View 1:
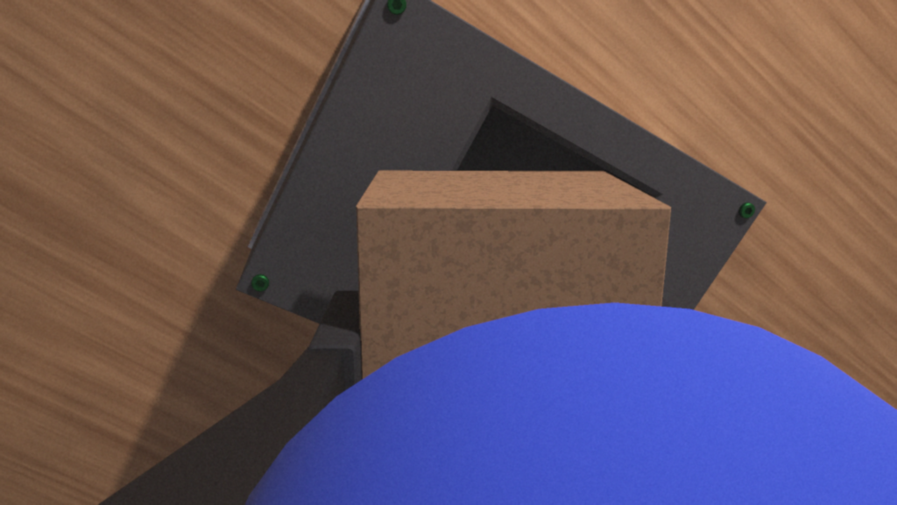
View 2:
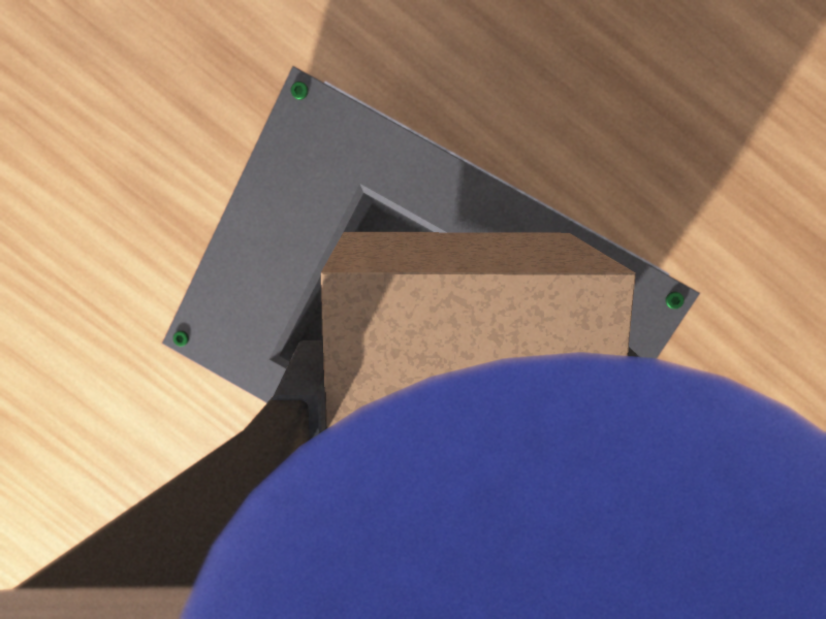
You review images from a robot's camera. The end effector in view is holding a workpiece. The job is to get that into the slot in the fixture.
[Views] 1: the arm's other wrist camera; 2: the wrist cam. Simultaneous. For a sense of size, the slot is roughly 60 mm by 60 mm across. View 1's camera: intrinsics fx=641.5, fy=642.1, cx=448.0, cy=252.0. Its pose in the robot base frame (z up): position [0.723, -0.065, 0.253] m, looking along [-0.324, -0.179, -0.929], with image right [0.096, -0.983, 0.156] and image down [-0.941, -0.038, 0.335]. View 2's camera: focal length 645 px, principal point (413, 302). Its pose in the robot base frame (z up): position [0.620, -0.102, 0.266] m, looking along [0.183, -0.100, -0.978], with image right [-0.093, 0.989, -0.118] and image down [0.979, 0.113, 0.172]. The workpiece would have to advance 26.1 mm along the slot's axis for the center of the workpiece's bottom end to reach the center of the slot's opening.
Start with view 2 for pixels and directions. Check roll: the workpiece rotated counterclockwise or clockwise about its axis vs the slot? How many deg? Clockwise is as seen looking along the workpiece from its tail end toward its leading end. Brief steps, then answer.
Across its leading end, its midline runs from (345, 339) to (561, 339)
Matched to the slot, that would run from (357, 290) to (545, 386)
So it's rolled about 28° counterclockwise
=> 28° counterclockwise
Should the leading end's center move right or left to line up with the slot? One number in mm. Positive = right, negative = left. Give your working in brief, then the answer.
Leading end at (454, 339), slot at (401, 324)
Gap along the axis ≈ 26.1 mm
Pushed straight in, it lands at (458, 320)
Its miss has a component of 57.3 px right
Scale that way ≈ 3.2 px/mm
Offset = 57.3 / 3.2 = 17.9 mm
=> -17.9
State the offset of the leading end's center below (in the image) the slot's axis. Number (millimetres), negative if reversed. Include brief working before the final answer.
Leading end at (454, 339), slot at (401, 324)
Gap along the axis ≈ 26.1 mm
Pushed straight in, it lands at (458, 320)
Its miss has a component of 5.5 px up in the image
Scale that way ≈ 3.15 px/mm
Offset = 5.5 / 3.15 = 1.7 mm
=> -1.7
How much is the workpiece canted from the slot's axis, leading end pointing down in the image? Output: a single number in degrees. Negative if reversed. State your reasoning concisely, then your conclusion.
Leading end at (454, 339)
20 mm back along its center line: (460, 365)
If it were straight, that would be at (449, 358)
The difference has a component of 6.9 px down in the image
At about 4.04 px/mm, that's 6.9 / 4.04 = 1.7 mm
Its tail end leans asin(1.7 / 20) = 5° that way, so its leading end points up in the image
=> -5
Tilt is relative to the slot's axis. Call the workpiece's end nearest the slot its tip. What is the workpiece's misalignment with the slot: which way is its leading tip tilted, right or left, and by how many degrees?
Left, 8 degrees
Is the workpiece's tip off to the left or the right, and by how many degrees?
The left, 8°
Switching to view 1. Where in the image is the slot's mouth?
(527, 239)
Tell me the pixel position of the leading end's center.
(489, 278)
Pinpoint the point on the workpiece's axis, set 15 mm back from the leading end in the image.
(494, 296)
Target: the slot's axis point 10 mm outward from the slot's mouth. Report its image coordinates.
(536, 249)
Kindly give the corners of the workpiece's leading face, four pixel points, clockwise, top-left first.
(378, 170), (604, 171), (589, 377), (383, 377)
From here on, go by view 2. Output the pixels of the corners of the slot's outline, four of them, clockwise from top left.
(362, 192), (534, 289), (438, 449), (277, 357)
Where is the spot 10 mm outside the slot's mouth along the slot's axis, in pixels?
(397, 331)
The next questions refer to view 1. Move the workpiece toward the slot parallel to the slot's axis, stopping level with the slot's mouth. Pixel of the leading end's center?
(471, 247)
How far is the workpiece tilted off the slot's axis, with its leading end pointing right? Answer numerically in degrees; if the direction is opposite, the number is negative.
8
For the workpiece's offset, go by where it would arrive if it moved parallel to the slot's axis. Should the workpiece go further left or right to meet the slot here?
right
